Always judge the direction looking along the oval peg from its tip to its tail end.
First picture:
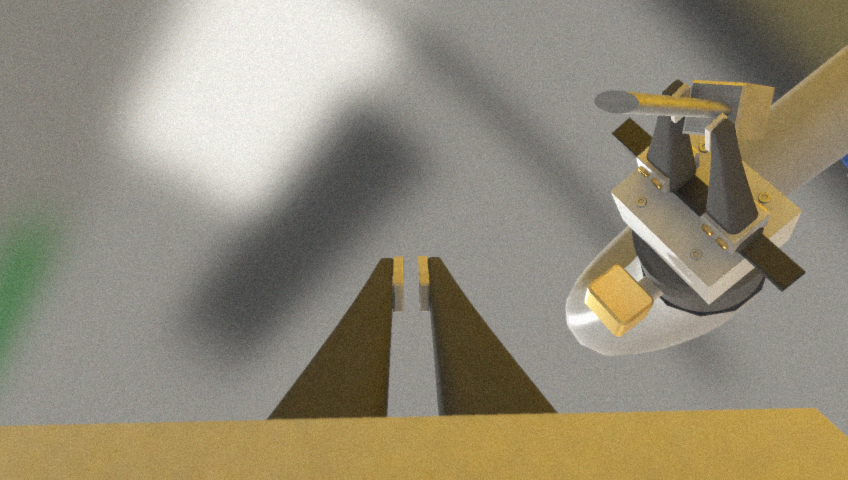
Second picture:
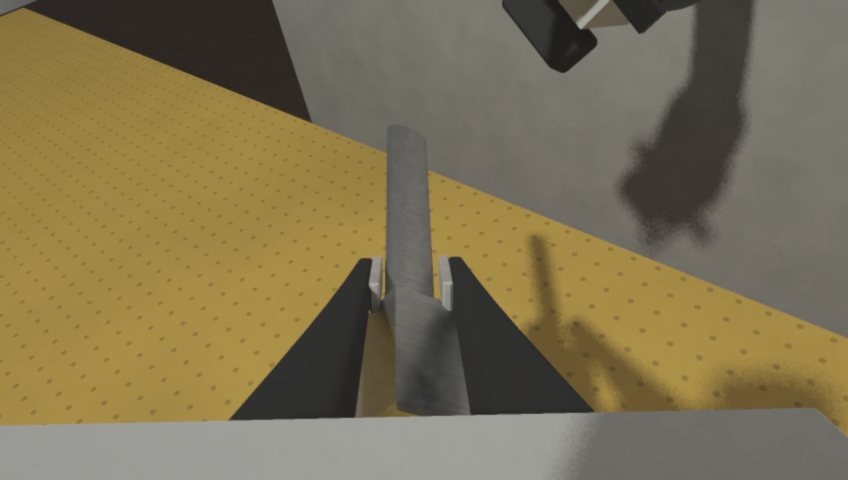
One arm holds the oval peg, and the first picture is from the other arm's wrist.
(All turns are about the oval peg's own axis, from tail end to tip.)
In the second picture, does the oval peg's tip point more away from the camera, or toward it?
away
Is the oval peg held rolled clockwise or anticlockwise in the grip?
anticlockwise
